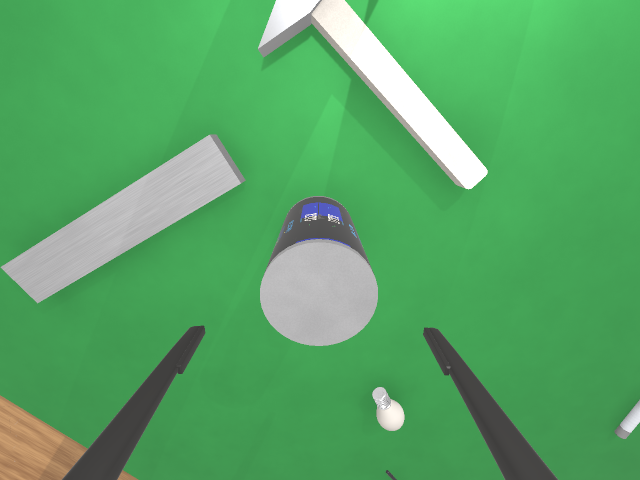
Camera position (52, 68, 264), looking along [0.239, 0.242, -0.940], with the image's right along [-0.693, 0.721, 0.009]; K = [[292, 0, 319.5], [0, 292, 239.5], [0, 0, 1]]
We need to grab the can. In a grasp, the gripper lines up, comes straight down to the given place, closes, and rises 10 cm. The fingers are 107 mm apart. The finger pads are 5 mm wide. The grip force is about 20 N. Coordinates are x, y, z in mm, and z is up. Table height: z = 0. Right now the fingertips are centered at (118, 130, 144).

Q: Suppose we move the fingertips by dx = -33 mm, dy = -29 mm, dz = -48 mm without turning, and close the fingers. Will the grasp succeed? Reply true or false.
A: false
